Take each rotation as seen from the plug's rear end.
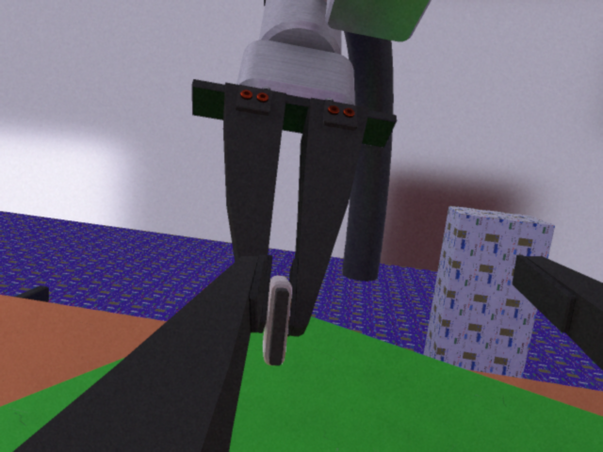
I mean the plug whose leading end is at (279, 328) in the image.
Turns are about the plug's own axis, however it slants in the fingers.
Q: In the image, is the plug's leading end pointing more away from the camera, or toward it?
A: Toward

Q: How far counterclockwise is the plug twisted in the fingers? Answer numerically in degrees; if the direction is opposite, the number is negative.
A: -2
